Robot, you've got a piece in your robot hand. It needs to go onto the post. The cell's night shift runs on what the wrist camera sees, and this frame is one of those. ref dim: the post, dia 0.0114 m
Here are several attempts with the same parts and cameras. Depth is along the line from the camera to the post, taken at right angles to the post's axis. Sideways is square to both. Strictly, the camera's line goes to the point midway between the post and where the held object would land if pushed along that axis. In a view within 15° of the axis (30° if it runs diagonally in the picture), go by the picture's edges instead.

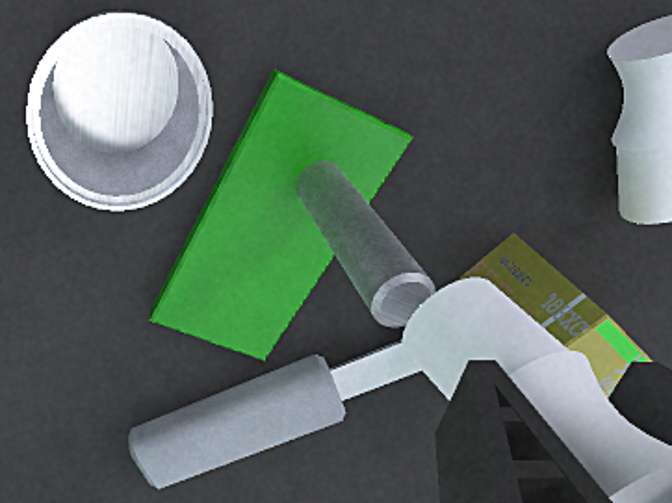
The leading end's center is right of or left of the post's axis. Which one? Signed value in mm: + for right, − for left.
4.0

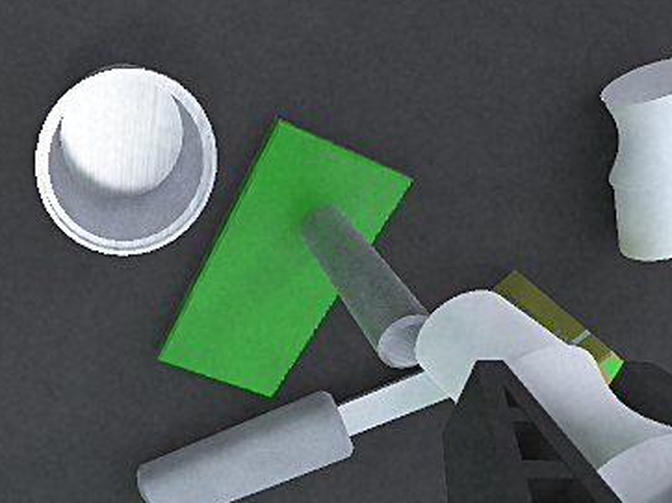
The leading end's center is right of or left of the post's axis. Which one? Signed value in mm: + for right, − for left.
7.6

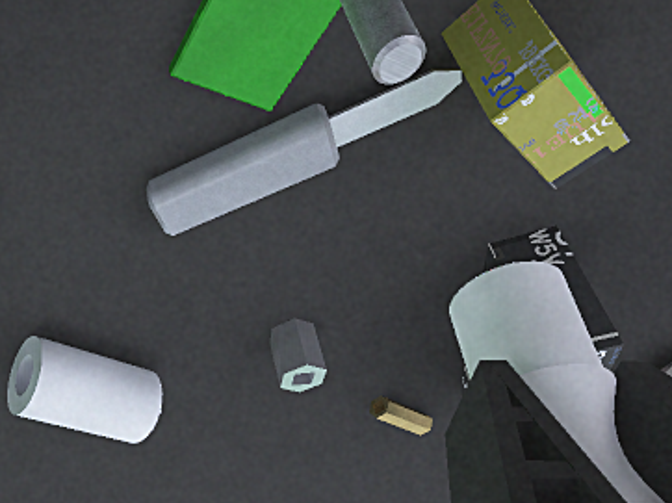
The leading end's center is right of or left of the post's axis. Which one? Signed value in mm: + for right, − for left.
-1.2

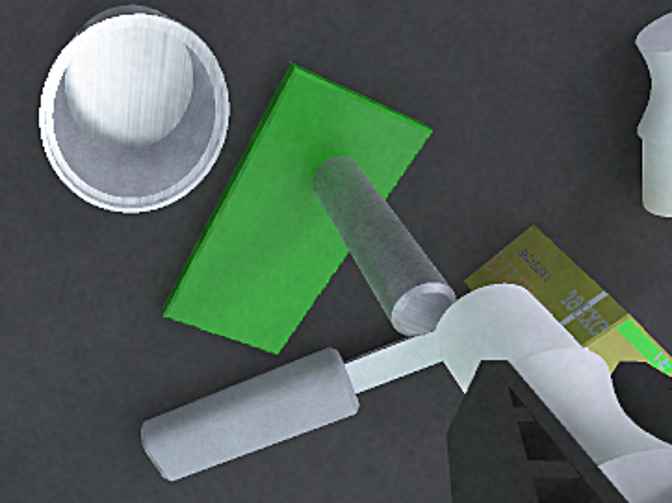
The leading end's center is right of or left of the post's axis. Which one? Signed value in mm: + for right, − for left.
6.4

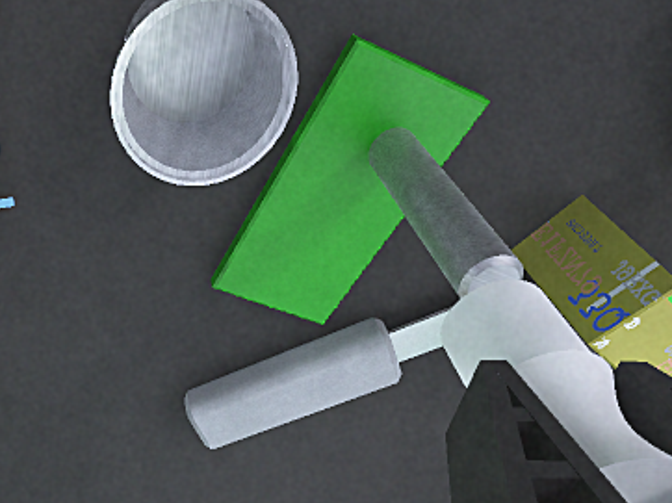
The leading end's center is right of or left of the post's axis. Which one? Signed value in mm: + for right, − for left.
-3.5

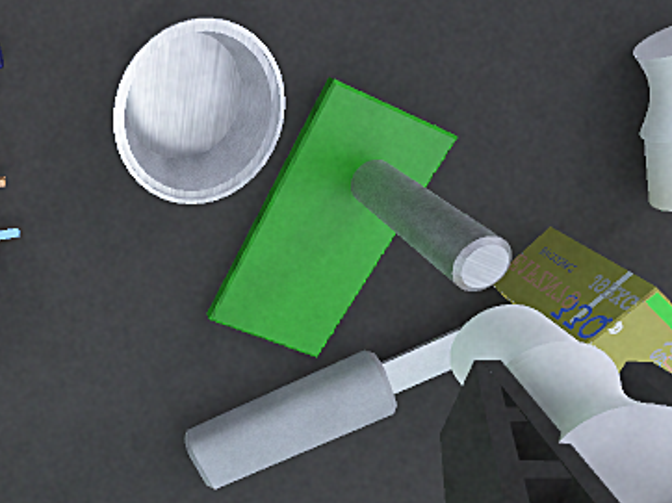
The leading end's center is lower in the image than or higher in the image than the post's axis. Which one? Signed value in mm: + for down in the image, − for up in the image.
9.1

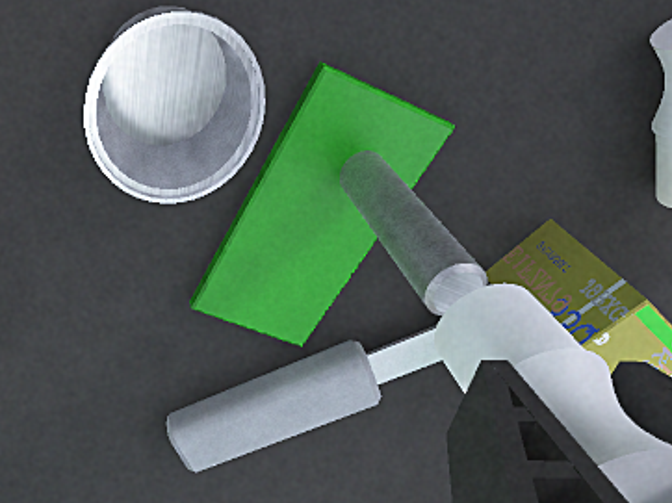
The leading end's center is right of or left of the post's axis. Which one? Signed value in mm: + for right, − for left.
0.0

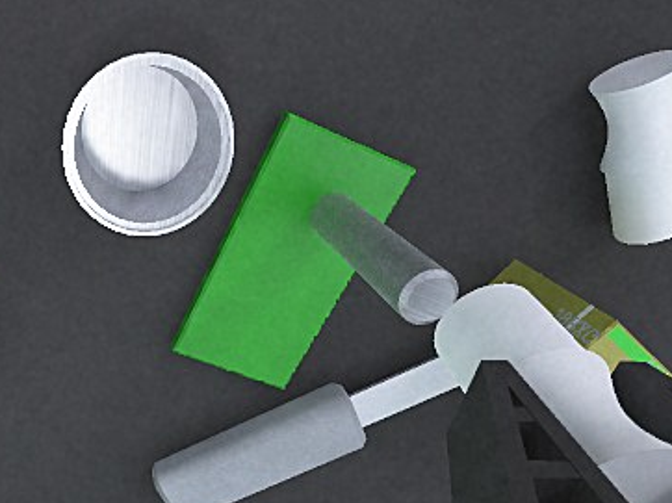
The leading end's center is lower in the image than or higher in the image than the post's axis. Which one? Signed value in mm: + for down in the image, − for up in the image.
-2.4
